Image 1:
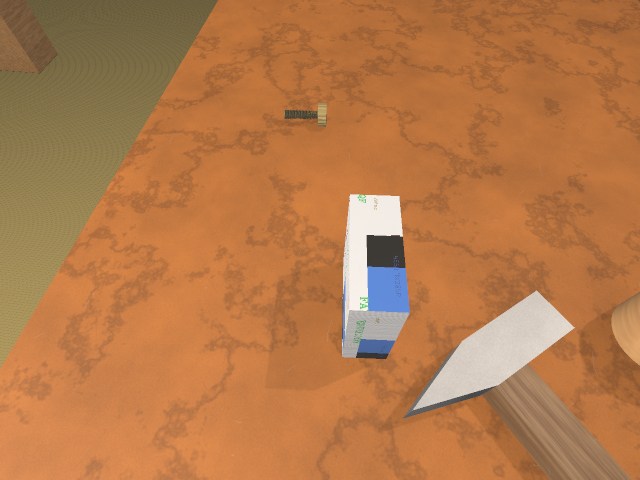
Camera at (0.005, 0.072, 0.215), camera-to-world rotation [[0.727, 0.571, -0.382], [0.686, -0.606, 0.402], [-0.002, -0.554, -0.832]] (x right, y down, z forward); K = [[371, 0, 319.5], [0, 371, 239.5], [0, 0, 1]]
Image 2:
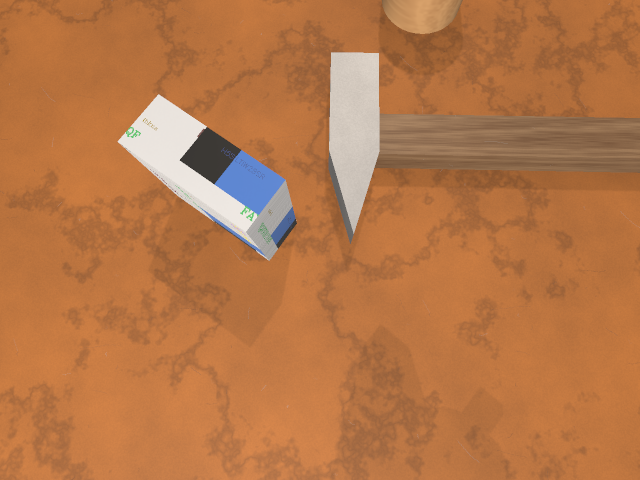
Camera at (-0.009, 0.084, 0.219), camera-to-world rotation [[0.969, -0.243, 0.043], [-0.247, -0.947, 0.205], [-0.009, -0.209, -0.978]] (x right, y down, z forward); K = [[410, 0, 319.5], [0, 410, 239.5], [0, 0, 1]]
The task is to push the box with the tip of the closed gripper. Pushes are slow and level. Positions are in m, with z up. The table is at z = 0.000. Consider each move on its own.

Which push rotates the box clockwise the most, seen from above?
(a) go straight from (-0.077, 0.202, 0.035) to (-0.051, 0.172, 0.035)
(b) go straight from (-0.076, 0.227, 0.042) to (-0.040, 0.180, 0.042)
(b)
